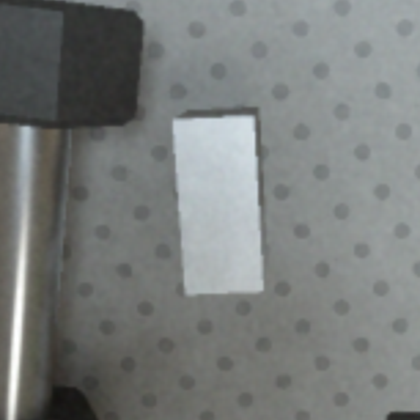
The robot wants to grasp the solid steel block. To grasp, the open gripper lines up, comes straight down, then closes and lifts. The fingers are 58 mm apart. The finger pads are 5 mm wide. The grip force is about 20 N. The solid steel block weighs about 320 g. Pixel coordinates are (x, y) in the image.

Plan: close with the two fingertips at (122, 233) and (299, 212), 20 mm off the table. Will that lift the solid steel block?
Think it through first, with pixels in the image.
Way in: clear.
The fingers overlap it by 11 mm from their tips.
Width at the pads: 24 mm
Once gripped, the pads press on it about 5° from head-on.
Weight: about 320 g
Center of mass: (223, 196), 7 mm horizontally from the middle of where it's gripped
The pads can hold that.
Answer: Yes
